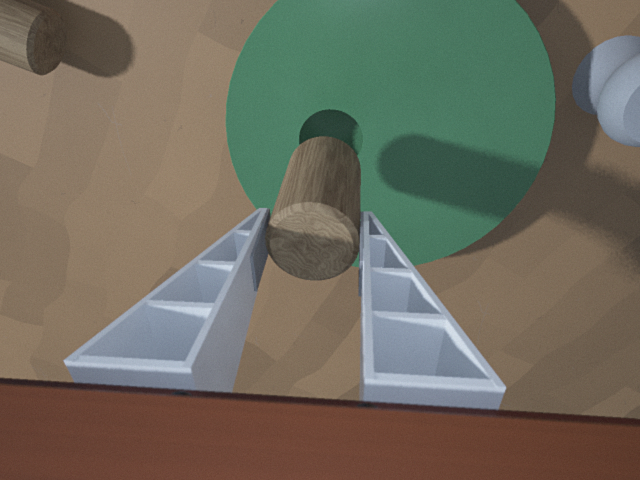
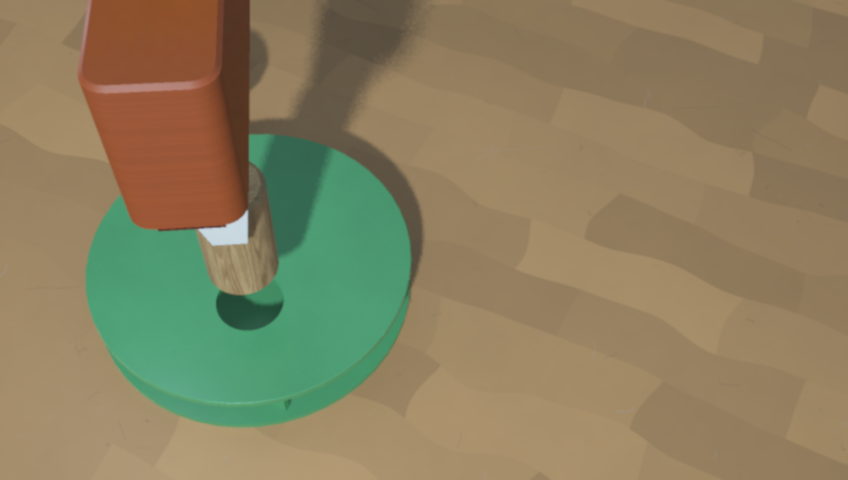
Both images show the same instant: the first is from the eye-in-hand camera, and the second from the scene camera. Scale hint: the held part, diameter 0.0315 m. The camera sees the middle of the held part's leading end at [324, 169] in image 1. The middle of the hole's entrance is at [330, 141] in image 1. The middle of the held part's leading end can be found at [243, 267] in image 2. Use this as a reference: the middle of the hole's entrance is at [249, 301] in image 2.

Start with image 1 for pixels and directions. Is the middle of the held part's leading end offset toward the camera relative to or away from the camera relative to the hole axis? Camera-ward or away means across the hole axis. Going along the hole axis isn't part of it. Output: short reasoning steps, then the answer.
Image 1: leading end at [324, 169], hole at [330, 141]
Image 2: leading end at [243, 267], hole at [249, 301]
Let g be the gap along the axis, d the offset away from image 1's camera, and s the offset to the right in image 1
s ≈ -0.5 mm
In image 1 it looks 12.2 mm out along the axis: 0.37 g + 0.93 d = 12.2
In image 2 it looks 15.4 mm out along the axis: 0.53 g - 0.29 d + 0.8 s = 15.4
Solving: g = 30.4 mm, d = 1.0 mm
=> Away
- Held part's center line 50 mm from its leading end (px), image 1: [314, 231]
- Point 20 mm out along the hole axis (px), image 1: [328, 157]
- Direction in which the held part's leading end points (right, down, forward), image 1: [0.08, -0.56, 0.82]
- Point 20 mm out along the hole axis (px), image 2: [244, 278]
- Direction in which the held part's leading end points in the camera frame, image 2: [-0.03, 0.57, 0.82]
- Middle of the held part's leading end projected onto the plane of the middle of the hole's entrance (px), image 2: [251, 302]
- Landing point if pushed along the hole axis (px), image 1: [329, 142]
